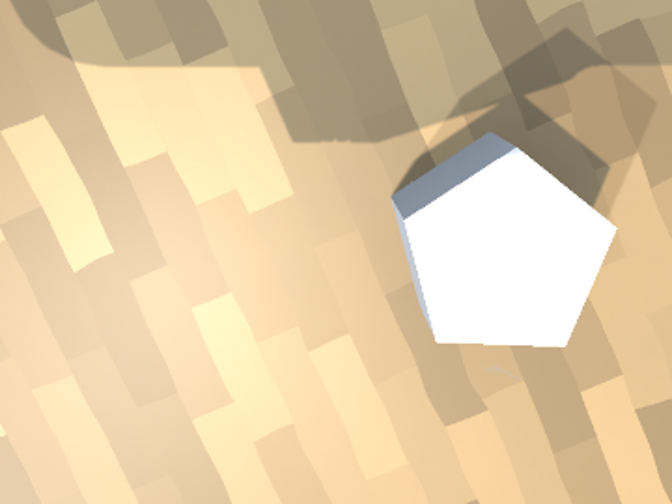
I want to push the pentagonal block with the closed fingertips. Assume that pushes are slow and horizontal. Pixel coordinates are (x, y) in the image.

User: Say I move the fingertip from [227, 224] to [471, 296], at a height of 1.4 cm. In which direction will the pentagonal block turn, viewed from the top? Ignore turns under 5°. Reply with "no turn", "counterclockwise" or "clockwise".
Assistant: counterclockwise
